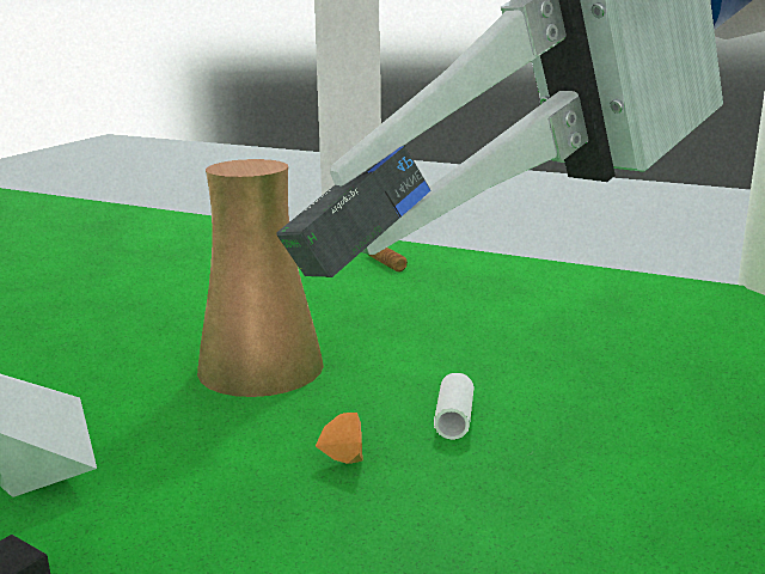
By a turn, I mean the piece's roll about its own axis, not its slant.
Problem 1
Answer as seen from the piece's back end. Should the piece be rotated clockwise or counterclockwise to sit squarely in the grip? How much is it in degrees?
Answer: Counterclockwise, 13°
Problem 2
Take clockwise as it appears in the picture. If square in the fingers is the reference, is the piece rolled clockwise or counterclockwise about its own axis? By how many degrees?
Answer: Counterclockwise, 13°
